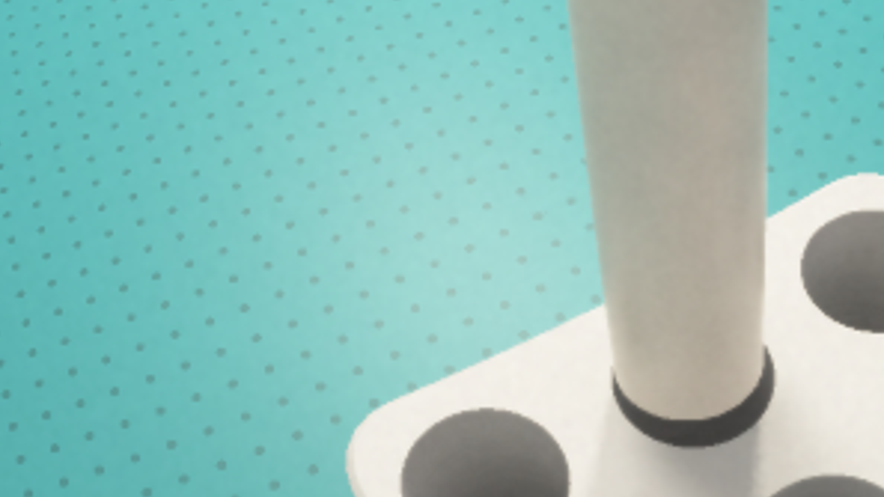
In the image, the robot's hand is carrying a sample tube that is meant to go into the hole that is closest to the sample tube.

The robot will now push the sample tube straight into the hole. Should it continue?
No. Swing the sample tube's tail end 9 deg towards the camera, pivoting on its bottom. Then slide it straight in.
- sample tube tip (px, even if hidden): (688, 364)
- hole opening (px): (693, 376)
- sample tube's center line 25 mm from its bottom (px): (682, 264)
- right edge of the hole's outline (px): (775, 374)
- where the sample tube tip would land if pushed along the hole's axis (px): (688, 372)
